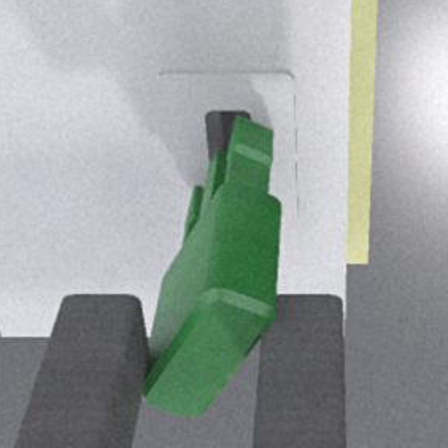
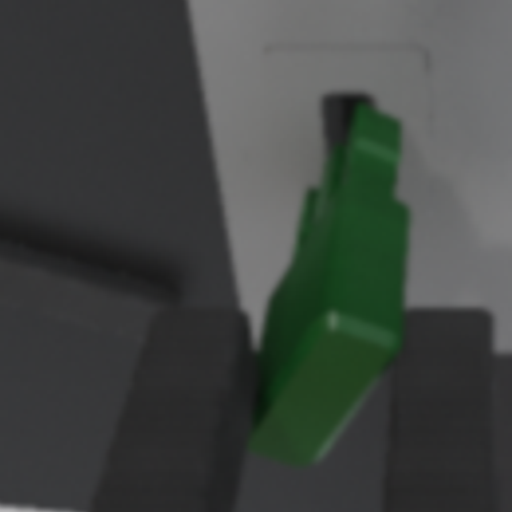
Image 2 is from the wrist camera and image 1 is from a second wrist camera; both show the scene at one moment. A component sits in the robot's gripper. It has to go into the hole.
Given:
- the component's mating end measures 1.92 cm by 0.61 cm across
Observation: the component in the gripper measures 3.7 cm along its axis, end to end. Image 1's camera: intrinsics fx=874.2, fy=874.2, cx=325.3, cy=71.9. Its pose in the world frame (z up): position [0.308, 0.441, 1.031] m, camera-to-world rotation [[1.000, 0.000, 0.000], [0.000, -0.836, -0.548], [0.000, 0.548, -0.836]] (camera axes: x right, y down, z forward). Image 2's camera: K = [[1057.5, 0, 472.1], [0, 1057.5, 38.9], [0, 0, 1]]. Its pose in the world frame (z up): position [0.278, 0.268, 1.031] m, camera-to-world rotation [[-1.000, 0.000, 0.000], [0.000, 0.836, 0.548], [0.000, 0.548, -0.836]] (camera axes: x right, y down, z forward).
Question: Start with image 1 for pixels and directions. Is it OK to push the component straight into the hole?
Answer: No. Roll the component 29° counterclockwise, as seen from its rear end. Then push it straight in.
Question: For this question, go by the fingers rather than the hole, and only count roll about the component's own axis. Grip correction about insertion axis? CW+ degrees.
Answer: -29°
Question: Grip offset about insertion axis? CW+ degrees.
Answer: +29°
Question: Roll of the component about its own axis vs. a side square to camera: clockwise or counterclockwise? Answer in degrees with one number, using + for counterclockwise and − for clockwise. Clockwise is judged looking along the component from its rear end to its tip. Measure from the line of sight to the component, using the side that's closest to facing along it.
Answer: -19
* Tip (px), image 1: (231, 162)
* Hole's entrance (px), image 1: (231, 163)
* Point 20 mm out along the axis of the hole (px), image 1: (218, 256)
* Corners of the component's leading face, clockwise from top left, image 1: (238, 114), (274, 130), (226, 206), (191, 192)
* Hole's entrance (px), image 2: (352, 156)
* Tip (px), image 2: (352, 159)
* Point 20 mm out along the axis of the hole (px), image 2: (336, 270)
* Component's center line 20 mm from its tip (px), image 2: (335, 273)
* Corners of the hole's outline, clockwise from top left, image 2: (319, 93), (376, 93), (383, 214), (331, 214)
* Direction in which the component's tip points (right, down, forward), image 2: [0.00, -0.55, 0.84]
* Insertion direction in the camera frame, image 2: [0.00, -0.55, 0.84]
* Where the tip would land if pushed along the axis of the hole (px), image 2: (352, 158)
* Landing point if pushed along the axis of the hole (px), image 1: (232, 161)
